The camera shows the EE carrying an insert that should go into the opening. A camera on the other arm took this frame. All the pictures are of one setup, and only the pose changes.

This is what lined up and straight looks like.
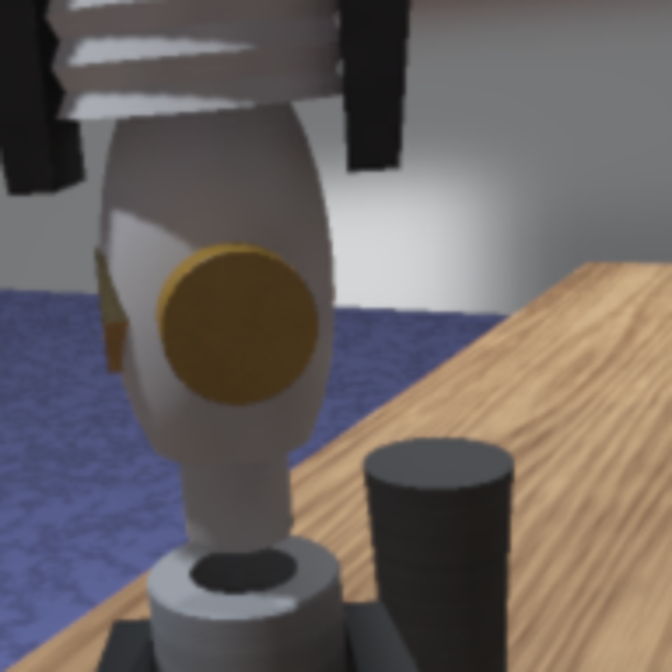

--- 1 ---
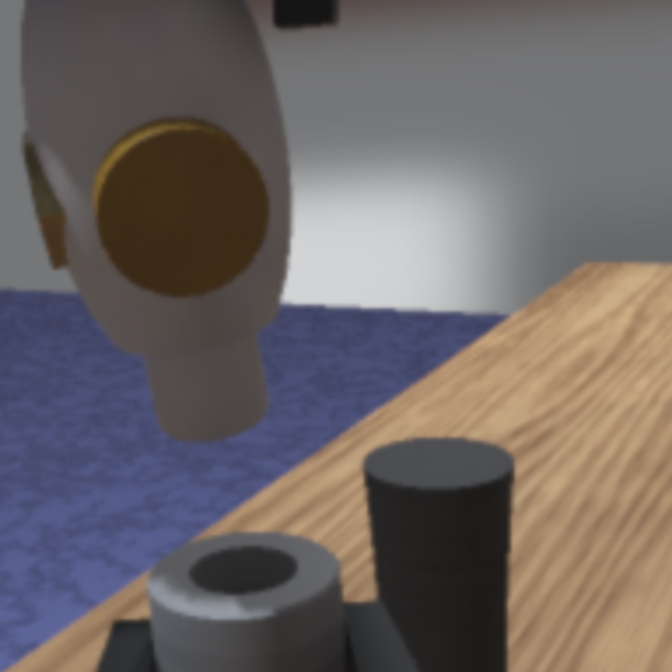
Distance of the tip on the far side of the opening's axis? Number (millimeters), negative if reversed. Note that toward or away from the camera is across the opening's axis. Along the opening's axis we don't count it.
-2

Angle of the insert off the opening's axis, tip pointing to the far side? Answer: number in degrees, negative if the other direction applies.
9

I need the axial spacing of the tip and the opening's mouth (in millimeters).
19 mm

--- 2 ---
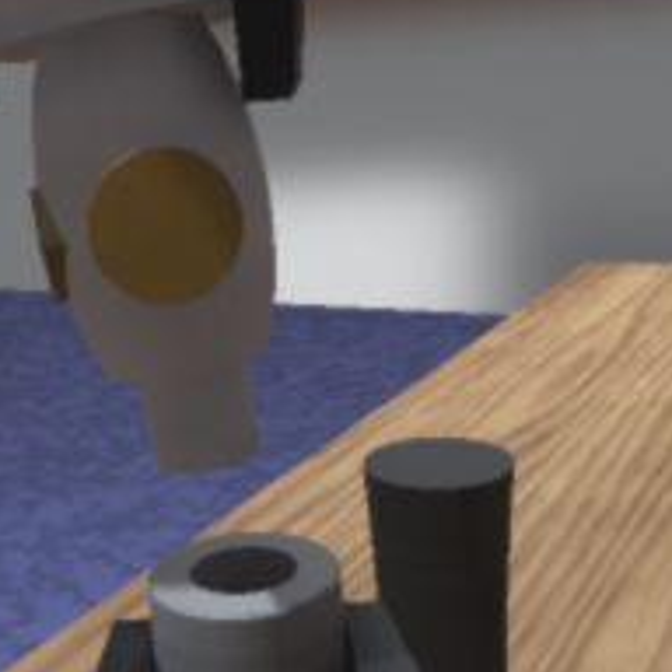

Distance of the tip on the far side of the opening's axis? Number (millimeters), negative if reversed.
2

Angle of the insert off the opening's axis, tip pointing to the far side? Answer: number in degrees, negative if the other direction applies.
-4

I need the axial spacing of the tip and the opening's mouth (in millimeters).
13 mm

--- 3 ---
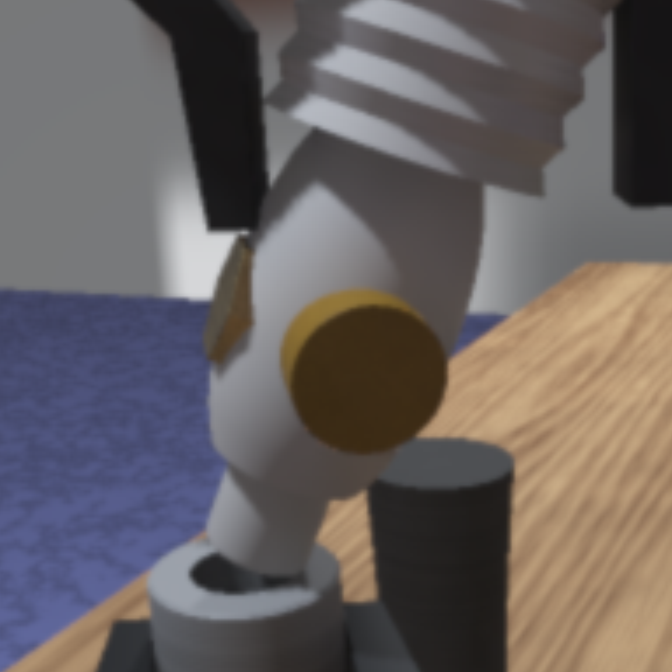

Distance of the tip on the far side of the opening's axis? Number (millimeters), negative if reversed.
0

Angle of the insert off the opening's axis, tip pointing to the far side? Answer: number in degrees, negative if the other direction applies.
3

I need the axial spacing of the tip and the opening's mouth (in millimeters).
3 mm

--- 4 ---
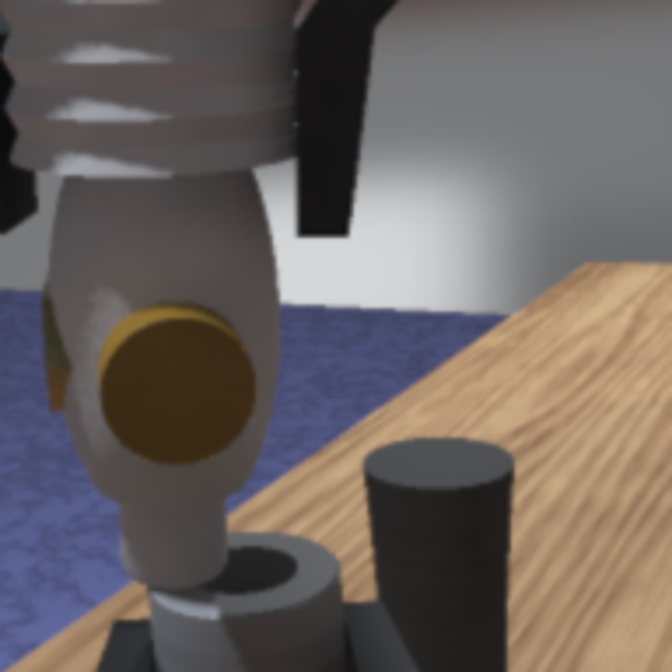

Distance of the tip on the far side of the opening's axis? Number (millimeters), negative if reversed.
2

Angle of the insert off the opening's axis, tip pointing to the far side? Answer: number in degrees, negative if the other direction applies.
5

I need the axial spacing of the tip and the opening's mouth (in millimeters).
1 mm

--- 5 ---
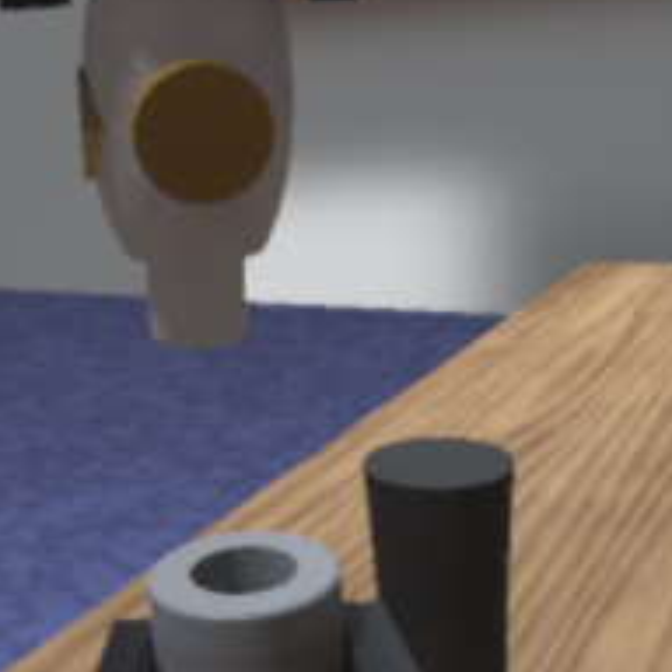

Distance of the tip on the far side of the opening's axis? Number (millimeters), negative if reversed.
19

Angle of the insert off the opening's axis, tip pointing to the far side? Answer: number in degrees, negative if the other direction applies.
5

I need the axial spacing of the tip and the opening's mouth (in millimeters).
23 mm

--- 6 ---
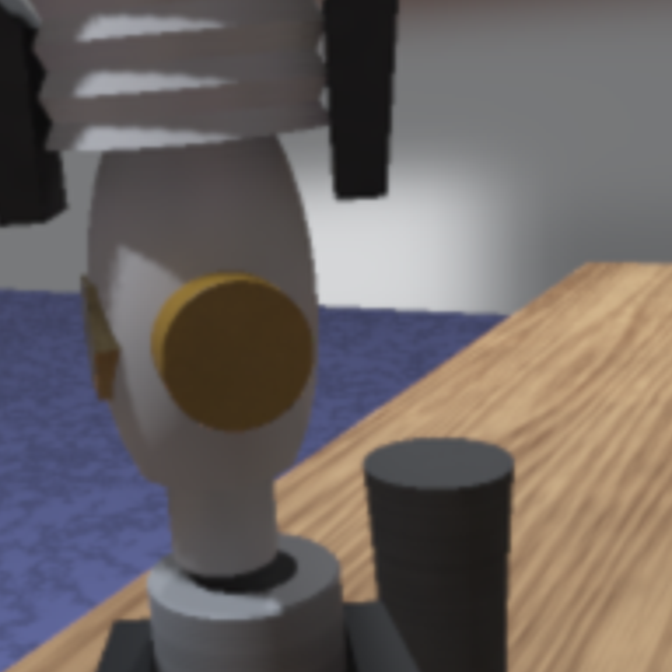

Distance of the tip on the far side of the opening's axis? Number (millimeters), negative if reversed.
1

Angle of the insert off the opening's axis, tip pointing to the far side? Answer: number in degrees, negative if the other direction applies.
0

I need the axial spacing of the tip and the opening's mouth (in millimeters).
2 mm

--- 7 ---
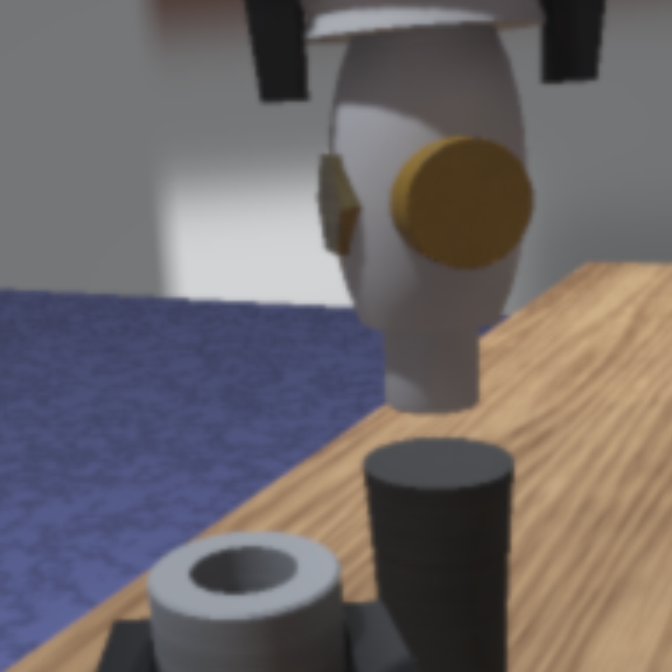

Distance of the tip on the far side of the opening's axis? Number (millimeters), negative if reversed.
25

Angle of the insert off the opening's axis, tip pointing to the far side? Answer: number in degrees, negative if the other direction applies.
-2

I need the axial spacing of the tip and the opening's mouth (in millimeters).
10 mm
